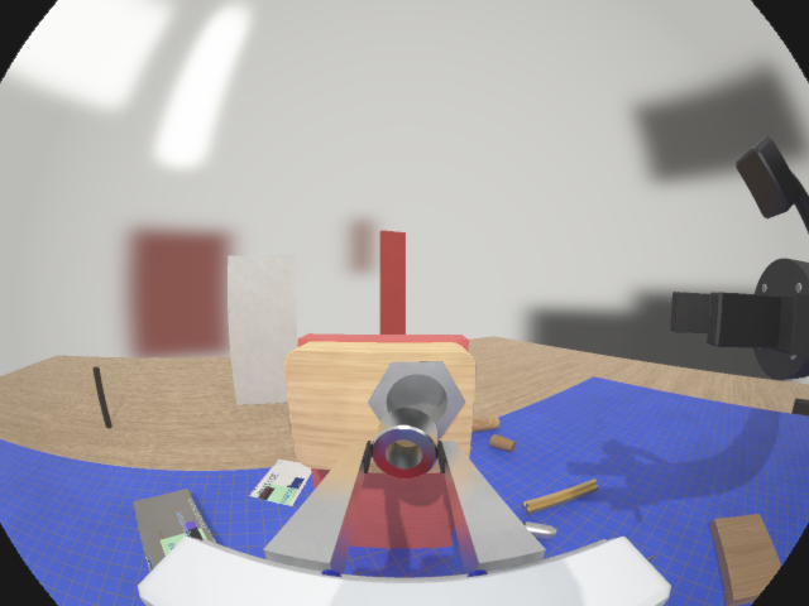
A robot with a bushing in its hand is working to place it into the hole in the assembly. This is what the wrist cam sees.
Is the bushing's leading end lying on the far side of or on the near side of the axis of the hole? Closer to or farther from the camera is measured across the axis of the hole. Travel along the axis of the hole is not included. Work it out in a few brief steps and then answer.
Leading end at (407, 433), hole at (416, 403)
Gap along the axis ≈ 1.8 mm
Pushed straight in, it lands at (407, 432)
Its miss has a component of 28.7 px to the far side
Scale that way ≈ 1.57 px/mm
Offset = 28.7 / 1.57 = 18.3 mm
=> far side
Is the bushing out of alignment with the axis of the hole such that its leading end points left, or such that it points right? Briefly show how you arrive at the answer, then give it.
Leading end at (407, 433)
20 mm back along its center line: (404, 452)
If it were straight, that would be at (407, 452)
The difference has a component of 3.8 px left
At about 2.0 px/mm, that's 3.8 / 2.0 = 1.9 mm
Its rear end leans asin(1.9 / 20) = 5° that way, so its leading end points right
=> right
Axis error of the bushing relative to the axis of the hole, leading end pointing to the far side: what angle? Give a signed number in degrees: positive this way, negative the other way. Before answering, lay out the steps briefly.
If it were straight, the bushing would be seen about 28° from end-on
It's seen about 30° from end-on
Its rear end leans 30 - 28 = 2° to the far side, so its leading end points to the near side
=> -2
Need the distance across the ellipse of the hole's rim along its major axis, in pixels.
61
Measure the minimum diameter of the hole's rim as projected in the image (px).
55
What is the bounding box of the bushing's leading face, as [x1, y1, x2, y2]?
[378, 407, 437, 457]
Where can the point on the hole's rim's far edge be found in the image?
(418, 429)
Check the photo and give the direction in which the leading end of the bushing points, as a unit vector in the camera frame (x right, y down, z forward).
[0.09, -0.07, 0.99]
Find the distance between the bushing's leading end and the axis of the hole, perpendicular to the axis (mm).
19.3
